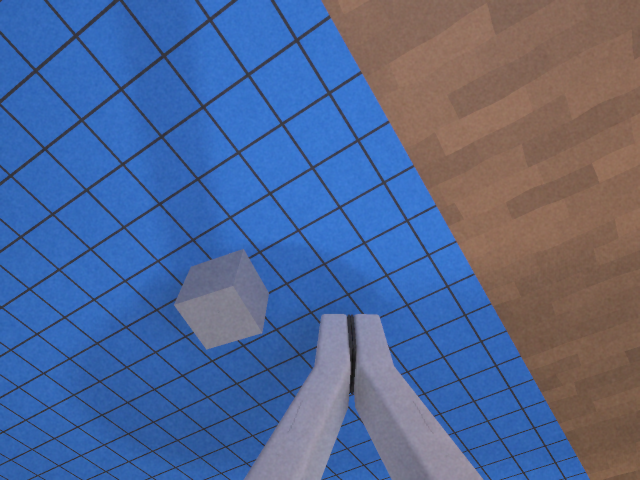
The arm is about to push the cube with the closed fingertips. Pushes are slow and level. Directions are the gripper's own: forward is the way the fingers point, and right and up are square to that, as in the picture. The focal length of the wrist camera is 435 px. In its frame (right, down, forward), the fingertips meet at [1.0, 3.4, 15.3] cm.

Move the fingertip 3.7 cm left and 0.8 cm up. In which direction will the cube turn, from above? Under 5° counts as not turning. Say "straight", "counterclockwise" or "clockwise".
clockwise
